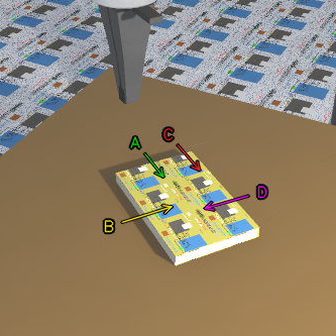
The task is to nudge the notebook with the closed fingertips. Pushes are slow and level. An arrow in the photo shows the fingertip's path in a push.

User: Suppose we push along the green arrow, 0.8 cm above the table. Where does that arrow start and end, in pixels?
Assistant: From (144, 153) to (163, 176)

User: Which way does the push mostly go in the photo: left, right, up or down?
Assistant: down

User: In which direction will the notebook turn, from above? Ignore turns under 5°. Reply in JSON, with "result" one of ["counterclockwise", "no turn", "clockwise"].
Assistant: {"result": "no turn"}
